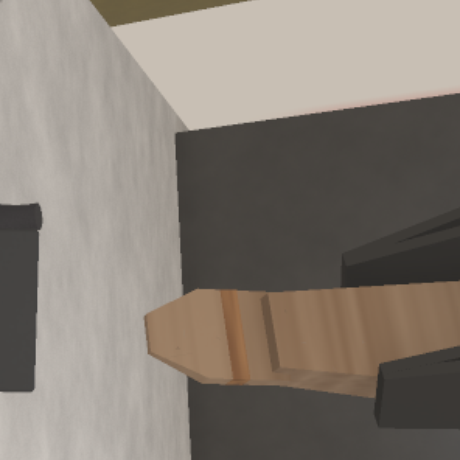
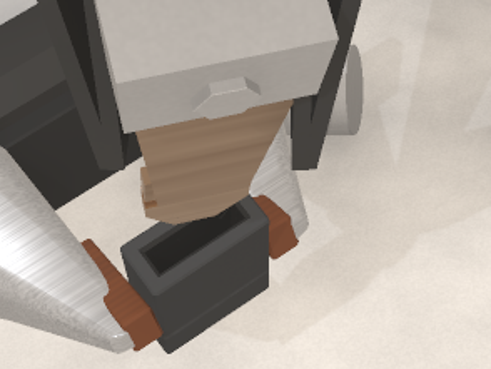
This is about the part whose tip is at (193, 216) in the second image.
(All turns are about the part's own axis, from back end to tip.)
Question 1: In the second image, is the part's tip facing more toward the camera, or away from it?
away
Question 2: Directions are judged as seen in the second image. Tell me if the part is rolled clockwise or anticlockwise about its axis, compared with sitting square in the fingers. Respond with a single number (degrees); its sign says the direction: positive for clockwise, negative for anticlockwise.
-14
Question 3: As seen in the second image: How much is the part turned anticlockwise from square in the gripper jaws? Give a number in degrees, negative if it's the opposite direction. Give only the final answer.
14
